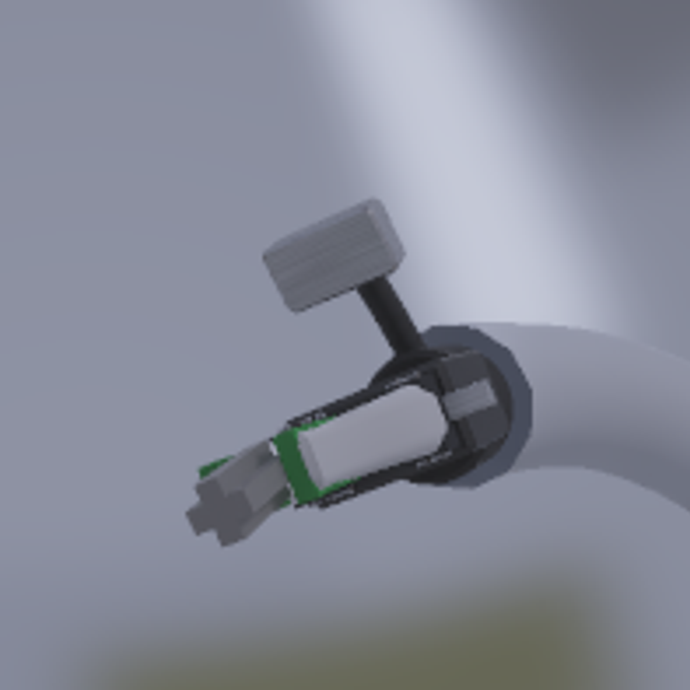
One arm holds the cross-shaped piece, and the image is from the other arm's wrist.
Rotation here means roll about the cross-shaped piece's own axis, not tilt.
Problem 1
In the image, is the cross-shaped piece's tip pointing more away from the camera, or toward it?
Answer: Toward
